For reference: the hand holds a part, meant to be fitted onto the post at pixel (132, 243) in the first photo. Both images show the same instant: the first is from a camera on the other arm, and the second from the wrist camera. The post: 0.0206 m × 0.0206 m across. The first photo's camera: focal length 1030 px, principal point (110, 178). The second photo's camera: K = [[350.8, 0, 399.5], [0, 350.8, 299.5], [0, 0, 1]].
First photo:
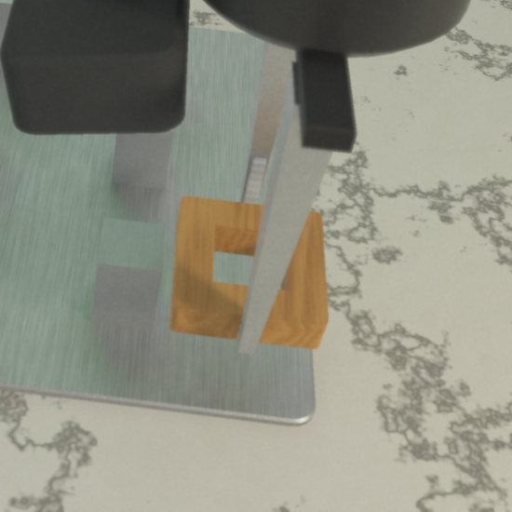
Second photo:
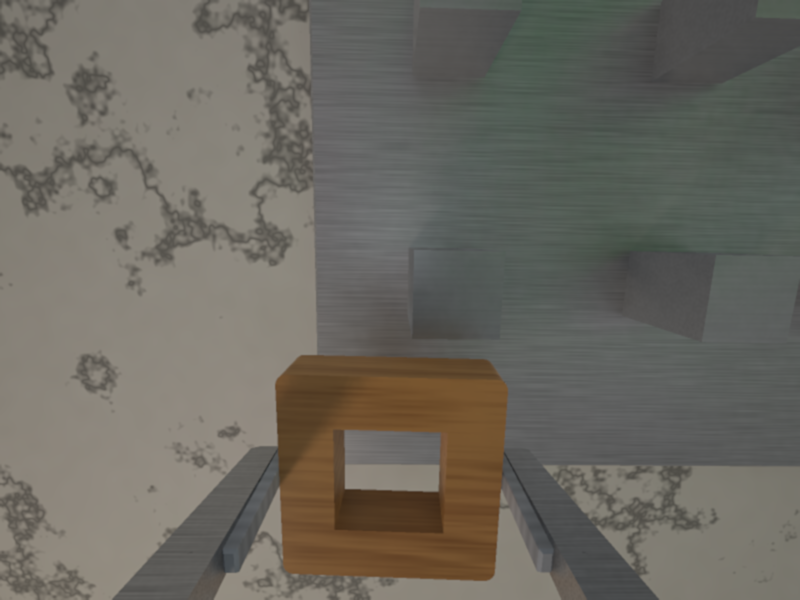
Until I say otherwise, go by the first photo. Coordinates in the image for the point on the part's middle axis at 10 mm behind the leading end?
(250, 261)
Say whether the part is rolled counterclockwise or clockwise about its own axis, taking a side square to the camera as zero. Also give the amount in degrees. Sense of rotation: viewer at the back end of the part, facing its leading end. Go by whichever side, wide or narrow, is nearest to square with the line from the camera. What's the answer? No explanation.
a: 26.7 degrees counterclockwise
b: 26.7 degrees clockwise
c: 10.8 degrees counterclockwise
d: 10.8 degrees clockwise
c
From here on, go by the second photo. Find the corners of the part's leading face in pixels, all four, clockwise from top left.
(294, 354), (493, 358), (482, 533), (300, 527)
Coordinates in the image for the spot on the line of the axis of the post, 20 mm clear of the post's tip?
(478, 313)
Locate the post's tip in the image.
(457, 295)
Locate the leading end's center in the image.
(392, 447)
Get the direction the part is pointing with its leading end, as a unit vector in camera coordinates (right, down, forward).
[0.02, -0.17, 0.99]
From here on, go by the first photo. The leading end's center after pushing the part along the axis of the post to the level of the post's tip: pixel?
(242, 291)
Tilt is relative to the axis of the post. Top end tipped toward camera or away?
toward
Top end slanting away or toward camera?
toward
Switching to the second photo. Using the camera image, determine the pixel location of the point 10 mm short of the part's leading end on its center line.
(390, 475)
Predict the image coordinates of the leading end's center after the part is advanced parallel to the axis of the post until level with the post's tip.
(392, 437)
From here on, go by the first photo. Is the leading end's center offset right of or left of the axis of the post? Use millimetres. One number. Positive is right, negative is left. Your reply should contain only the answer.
37
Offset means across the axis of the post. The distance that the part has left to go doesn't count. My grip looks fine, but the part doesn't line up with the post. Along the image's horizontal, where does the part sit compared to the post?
To the right of it.
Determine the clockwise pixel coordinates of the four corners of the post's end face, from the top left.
(104, 217), (166, 224), (162, 271), (97, 263)
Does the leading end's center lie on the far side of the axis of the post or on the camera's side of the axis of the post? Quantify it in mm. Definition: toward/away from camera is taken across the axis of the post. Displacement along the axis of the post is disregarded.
11 mm to the camera's side
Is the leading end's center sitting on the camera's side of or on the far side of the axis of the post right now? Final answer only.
Camera's side
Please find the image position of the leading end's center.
(244, 282)
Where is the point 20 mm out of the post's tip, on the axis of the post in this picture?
(138, 199)
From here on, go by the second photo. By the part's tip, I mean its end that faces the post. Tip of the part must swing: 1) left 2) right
1
